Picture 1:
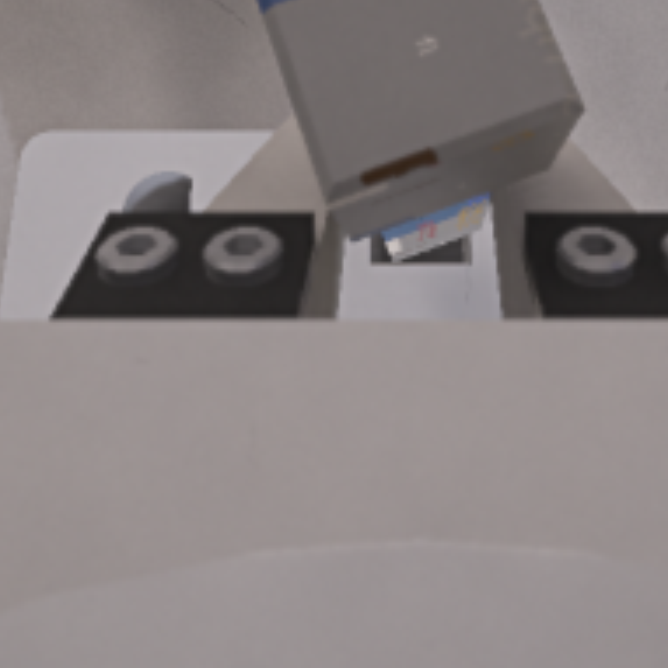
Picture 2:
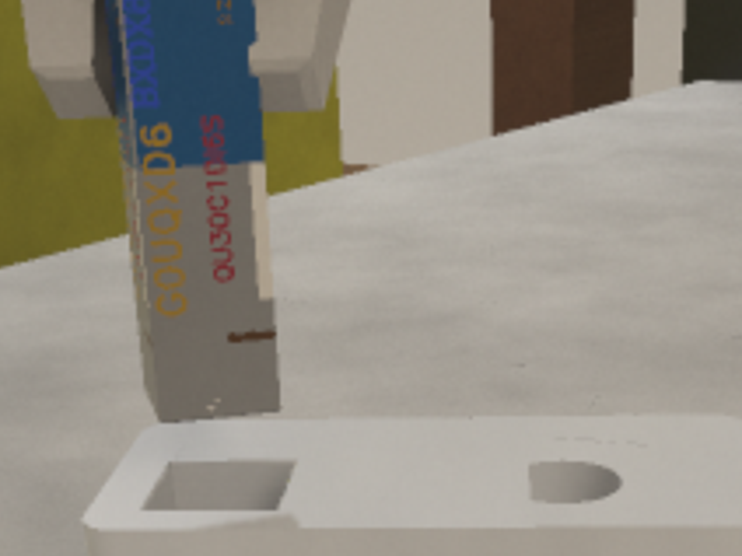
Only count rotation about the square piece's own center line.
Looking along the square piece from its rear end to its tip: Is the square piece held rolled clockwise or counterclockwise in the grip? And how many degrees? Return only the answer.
Counterclockwise, 20°

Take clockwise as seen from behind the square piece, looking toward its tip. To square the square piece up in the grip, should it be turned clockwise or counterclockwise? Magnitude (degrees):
Clockwise, 20°
